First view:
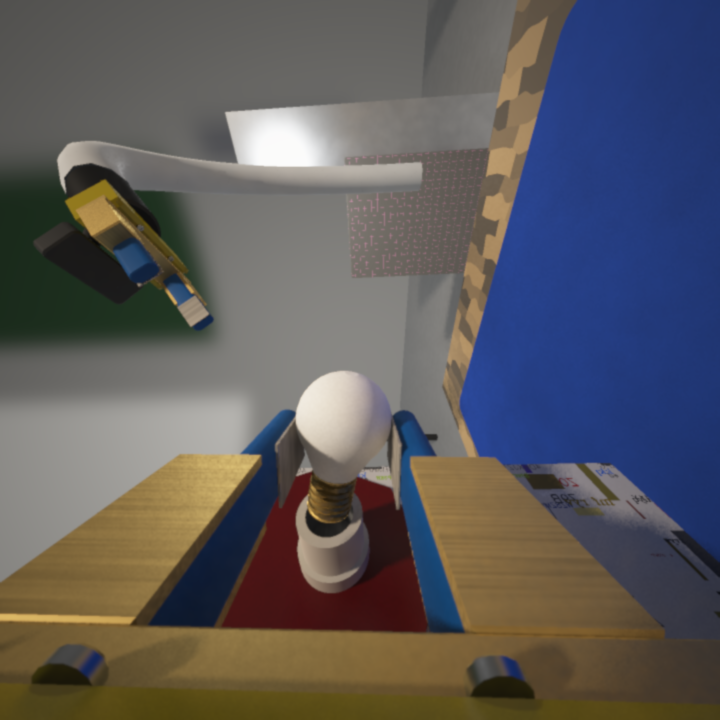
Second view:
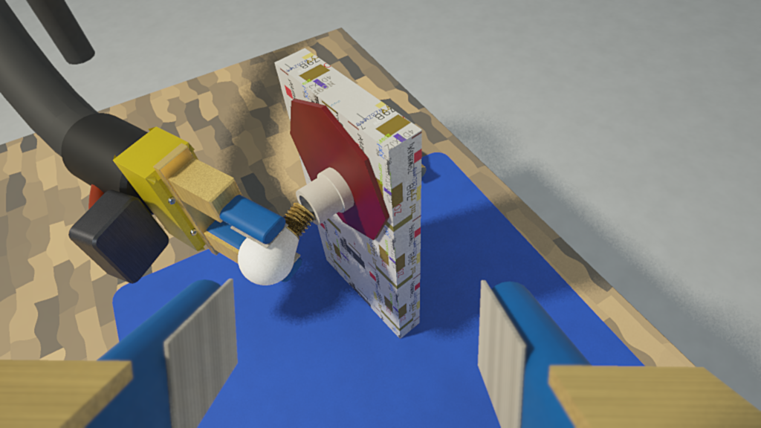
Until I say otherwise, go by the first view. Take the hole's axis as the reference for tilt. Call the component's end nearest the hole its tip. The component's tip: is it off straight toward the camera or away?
Toward, by 10°.
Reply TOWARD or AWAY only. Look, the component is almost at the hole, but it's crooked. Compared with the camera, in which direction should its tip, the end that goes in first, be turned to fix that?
AWAY
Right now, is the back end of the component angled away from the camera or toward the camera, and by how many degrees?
Away from the camera, 10 degrees
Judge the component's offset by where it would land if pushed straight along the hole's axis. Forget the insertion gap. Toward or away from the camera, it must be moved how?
Toward the camera
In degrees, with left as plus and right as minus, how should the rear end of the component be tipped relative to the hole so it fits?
+15°
